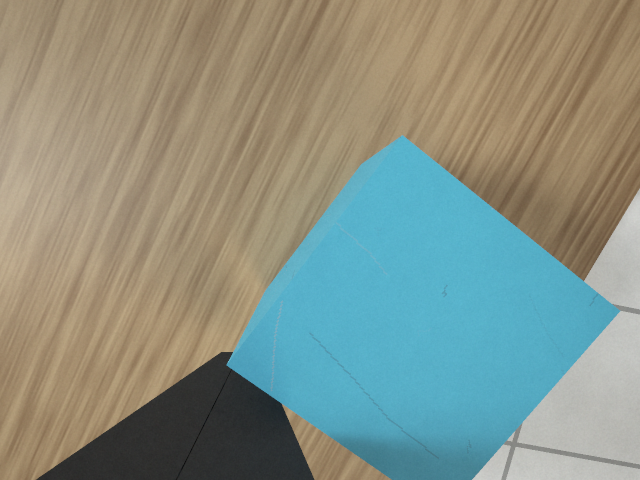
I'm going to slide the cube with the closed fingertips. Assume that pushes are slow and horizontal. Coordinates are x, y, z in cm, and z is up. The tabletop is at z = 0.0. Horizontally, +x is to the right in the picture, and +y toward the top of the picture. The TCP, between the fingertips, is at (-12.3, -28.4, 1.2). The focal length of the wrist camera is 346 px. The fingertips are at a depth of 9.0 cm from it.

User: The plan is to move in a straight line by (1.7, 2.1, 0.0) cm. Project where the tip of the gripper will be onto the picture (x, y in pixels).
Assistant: (307, 290)

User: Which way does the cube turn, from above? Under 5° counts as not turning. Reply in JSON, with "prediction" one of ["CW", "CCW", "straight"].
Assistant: {"prediction": "CW"}

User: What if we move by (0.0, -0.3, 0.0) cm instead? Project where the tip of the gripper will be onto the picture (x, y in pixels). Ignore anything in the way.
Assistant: (242, 378)

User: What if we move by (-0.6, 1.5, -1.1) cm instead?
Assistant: (228, 300)
